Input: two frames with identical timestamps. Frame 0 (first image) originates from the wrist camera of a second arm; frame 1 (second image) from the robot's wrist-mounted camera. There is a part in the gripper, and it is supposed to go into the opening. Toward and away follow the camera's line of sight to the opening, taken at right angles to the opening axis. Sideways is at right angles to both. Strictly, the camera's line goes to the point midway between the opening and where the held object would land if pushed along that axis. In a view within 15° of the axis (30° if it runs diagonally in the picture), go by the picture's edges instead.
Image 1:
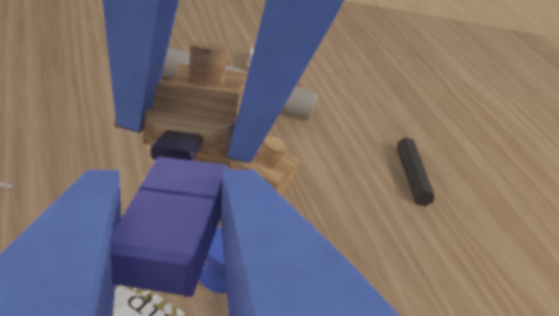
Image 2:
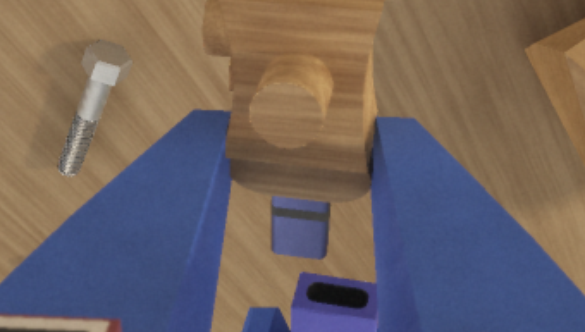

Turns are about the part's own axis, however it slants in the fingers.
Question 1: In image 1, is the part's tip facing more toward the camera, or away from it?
Toward
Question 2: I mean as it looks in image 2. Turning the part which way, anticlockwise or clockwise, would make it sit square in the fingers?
Anticlockwise
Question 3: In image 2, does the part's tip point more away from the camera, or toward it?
Away
